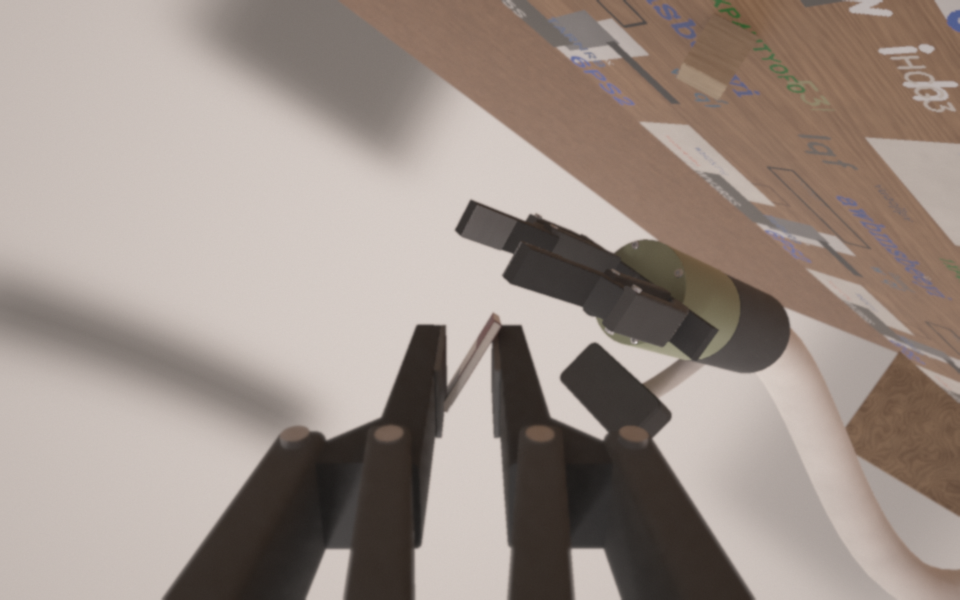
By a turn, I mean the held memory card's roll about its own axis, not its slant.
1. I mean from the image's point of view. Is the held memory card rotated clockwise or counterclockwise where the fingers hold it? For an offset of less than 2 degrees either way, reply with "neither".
Clockwise
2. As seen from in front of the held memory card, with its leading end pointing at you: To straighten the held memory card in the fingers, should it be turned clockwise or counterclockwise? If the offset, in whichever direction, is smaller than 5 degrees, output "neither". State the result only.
Clockwise
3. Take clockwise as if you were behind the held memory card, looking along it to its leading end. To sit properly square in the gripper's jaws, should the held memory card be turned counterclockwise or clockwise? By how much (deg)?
Counterclockwise, 32 degrees
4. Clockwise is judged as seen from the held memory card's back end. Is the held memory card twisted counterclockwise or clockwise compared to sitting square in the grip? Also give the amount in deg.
Clockwise, 32 degrees
